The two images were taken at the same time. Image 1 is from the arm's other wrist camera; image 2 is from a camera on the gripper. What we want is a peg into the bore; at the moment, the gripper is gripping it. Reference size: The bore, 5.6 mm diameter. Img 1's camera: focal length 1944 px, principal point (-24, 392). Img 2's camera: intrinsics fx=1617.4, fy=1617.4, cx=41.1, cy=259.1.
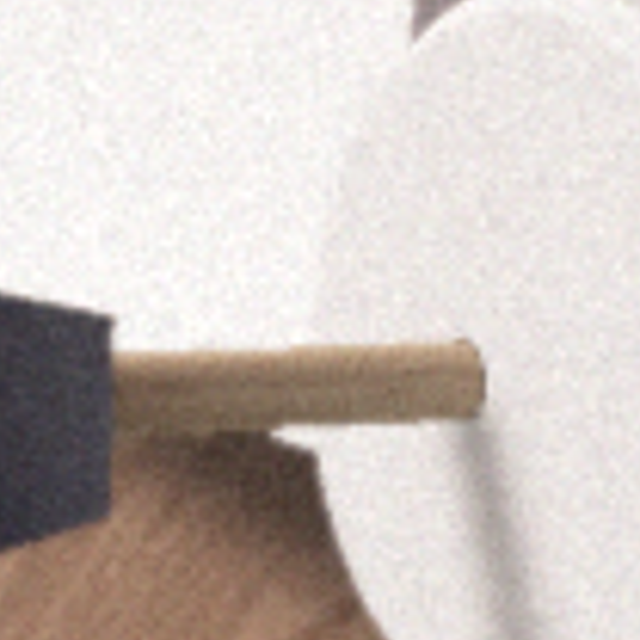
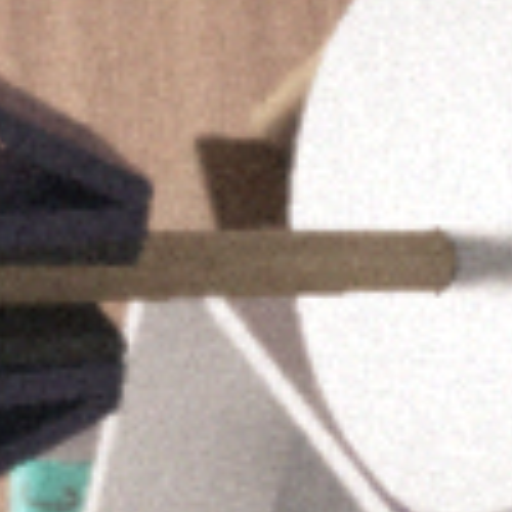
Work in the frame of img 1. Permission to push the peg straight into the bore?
Yes. It's lined up and straight, so push it straight in.
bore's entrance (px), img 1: (461, 380)
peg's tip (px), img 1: (460, 381)
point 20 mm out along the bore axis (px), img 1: (184, 390)
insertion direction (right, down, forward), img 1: [0.94, -0.03, 0.33]
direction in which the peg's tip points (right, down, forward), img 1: [0.94, -0.03, 0.33]
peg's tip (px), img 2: (435, 260)
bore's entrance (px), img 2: (436, 260)
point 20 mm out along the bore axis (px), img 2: (210, 264)
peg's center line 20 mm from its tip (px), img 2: (209, 264)
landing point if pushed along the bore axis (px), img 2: (436, 260)
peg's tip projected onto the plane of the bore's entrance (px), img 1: (462, 380)
